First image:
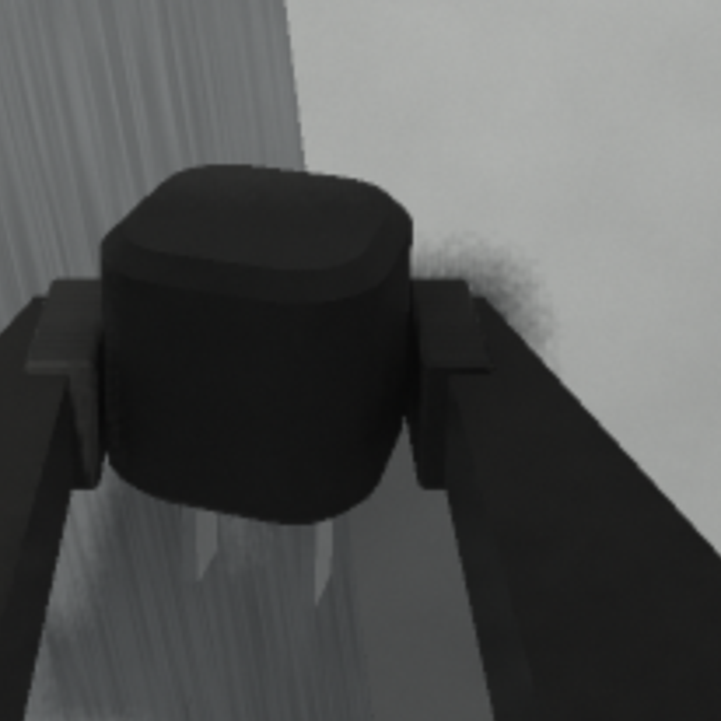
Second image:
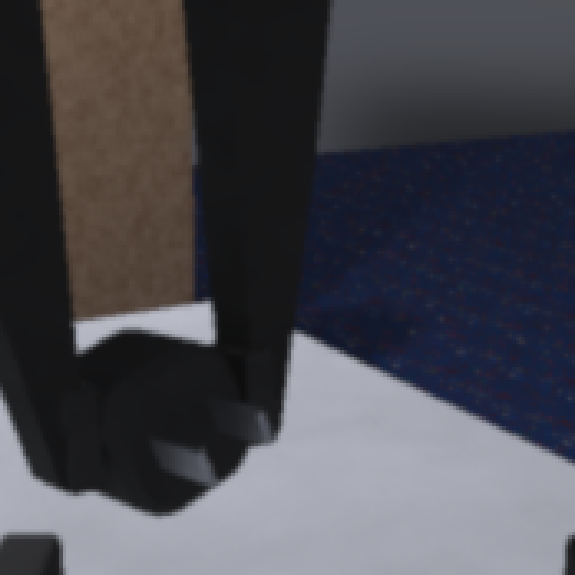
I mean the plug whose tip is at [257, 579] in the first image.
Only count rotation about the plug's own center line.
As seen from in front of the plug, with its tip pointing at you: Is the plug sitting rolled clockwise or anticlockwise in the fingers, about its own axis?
Anticlockwise
